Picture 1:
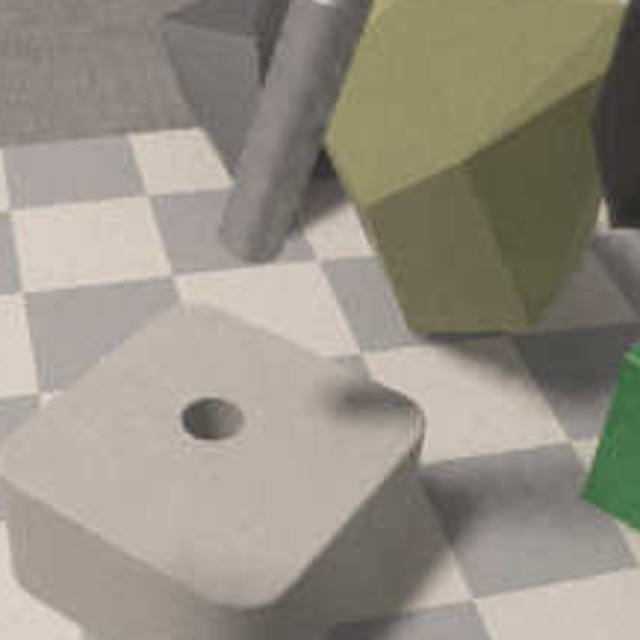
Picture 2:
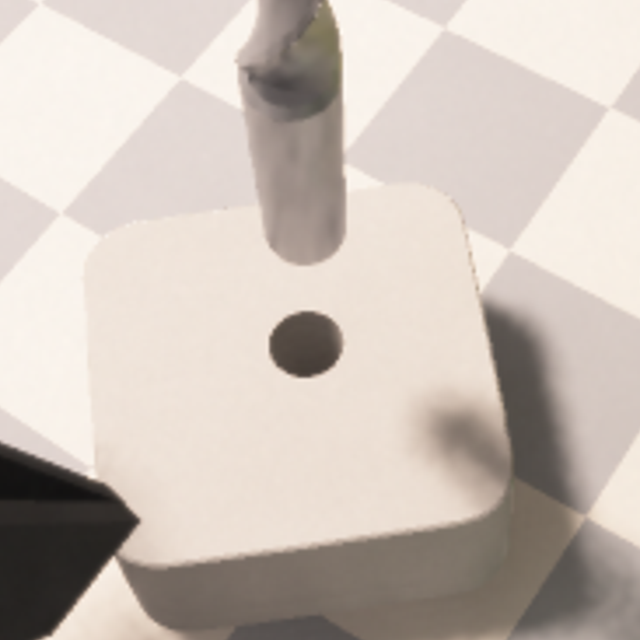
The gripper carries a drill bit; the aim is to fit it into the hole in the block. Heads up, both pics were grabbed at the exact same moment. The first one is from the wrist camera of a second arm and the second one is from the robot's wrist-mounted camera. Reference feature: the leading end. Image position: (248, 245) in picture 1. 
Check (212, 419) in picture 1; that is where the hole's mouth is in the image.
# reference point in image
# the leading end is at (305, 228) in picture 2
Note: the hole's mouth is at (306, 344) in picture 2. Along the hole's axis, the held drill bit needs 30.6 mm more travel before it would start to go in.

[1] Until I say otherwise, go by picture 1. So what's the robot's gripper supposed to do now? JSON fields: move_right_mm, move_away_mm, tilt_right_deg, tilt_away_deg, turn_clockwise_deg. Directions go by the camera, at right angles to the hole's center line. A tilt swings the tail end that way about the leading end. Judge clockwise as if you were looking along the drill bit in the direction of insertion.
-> {"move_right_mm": -3.8, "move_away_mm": 0.2, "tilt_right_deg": -12, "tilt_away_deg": 7, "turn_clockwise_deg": 0}

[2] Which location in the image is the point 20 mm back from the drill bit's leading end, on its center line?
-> (290, 122)

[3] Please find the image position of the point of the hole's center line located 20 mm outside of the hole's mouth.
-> (215, 308)

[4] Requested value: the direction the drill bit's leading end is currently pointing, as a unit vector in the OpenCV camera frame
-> [-0.24, 0.62, 0.75]

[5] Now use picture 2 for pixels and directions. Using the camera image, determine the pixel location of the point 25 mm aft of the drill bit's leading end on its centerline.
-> (296, 138)

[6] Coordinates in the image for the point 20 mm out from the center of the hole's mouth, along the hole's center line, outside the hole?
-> (291, 257)

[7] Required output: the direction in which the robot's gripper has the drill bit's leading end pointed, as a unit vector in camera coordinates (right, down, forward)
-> [0.02, 0.36, 0.93]

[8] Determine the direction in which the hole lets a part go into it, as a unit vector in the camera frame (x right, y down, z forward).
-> [0.07, 0.57, 0.82]

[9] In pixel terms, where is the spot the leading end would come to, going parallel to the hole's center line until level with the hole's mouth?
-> (325, 365)

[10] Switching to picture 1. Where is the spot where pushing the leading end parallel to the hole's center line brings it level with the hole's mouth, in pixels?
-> (239, 421)
